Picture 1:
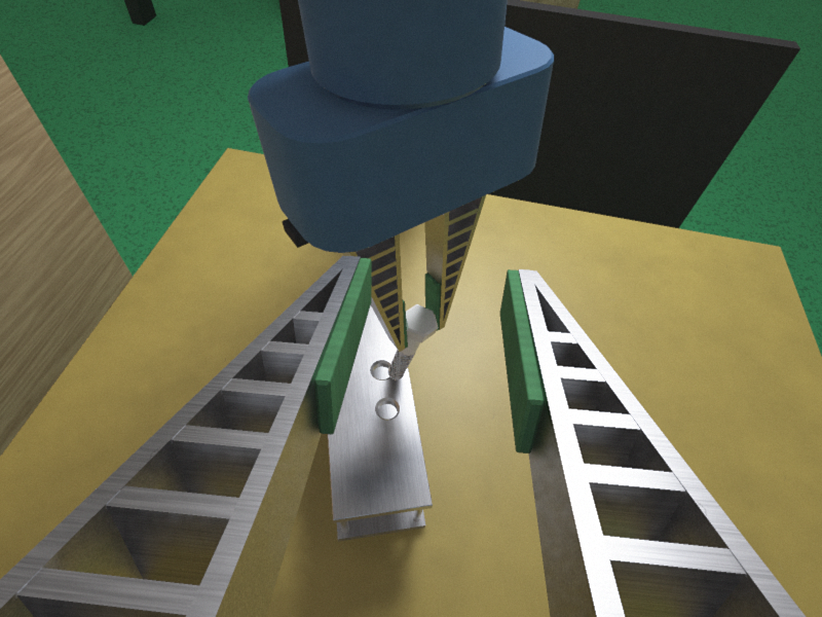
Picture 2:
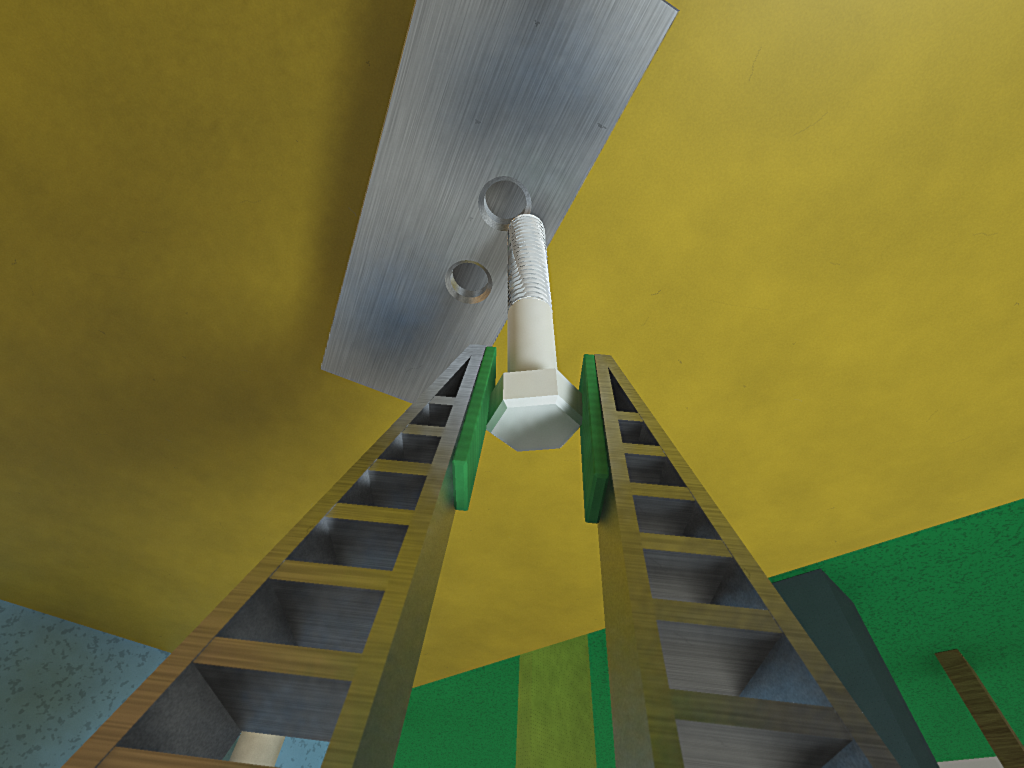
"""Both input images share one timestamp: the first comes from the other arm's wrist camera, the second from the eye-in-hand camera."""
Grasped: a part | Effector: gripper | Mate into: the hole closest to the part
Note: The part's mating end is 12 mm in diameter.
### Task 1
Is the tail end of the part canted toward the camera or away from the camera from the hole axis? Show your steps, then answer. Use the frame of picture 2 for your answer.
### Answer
If it were straight, the part would be seen about 21° from end-on
It's seen about 31° from end-on
Its tail end leans 31 - 21 = 10° away from the camera, so its tip points toward the camera
So: Away
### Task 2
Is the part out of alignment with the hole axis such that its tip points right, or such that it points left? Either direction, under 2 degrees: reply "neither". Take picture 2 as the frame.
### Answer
Left
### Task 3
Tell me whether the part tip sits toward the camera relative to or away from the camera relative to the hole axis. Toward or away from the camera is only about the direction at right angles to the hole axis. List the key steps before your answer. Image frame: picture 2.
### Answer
Picture 2: tip at [526, 230], hole at [504, 204]
Picture 1: tip at [395, 372], hole at [381, 370]
Let g be the gap along the axis, d the offset away from picture 2's camera, and s the offset to the right in picture 2
s ≈ 7.7 mm
In picture 2 it looks 5.9 mm out along the axis: 0.31 g + 0.95 d - 0.08 s = 5.9
In picture 1 it looks -1.4 mm out along the axis: 0.5 g - 0.77 d + 0.39 s = -1.4
Solving: g = 1.2 mm, d = 6.5 mm
So: Away
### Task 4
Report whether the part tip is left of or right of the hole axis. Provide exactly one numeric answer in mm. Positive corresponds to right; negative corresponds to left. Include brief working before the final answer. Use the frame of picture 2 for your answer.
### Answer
Tip at [526, 230], hole at [504, 204]
Gap along the axis ≈ 1.2 mm
Pushed straight in, it lands at [526, 228]
Its miss has a component of 24.5 px right
Scale that way ≈ 3.17 px/mm
Offset = 24.5 / 3.17 = 7.7 mm
So: 7.7
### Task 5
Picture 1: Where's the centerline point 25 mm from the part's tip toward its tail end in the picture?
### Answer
[402, 357]
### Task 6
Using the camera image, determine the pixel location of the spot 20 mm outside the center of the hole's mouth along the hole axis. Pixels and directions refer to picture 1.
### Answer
[382, 355]
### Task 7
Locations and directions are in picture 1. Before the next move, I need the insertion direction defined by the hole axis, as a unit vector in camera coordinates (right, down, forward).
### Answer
[-0.06, 0.60, 0.79]
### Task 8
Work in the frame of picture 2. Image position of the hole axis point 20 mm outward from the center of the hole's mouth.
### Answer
[500, 228]
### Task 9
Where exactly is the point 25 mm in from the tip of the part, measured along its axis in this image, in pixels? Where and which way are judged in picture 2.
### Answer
[528, 278]
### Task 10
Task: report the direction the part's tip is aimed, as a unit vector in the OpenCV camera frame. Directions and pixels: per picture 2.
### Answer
[-0.01, -0.77, 0.64]
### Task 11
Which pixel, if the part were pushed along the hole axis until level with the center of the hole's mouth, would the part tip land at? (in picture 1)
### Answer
[395, 373]
